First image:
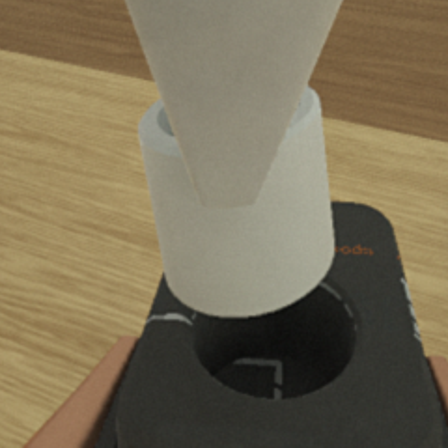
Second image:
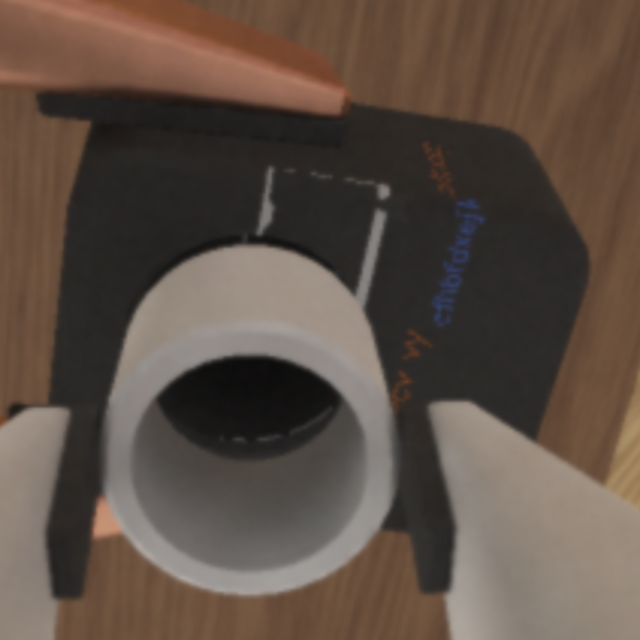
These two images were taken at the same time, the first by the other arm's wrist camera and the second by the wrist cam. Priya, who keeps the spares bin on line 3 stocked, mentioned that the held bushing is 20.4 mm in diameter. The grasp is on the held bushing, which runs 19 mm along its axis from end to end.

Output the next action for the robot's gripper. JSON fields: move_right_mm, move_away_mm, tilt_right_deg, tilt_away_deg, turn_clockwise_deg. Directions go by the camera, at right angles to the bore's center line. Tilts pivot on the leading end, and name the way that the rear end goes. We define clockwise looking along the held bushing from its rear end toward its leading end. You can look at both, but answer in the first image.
{"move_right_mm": 3.3, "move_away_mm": 0.3, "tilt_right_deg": 9, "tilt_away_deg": 2, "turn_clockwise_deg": 0}
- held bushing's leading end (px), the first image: (249, 249)
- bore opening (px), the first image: (274, 319)
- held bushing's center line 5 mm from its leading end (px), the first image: (244, 213)
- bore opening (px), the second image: (248, 346)
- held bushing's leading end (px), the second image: (249, 369)
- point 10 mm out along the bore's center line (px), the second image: (248, 404)
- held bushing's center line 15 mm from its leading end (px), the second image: (249, 443)
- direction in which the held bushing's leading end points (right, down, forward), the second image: [0.00, -0.41, 0.91]
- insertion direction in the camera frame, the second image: [-0.01, -0.54, 0.84]
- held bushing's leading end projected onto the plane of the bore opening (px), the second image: (248, 313)
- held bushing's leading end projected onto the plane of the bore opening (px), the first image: (247, 321)
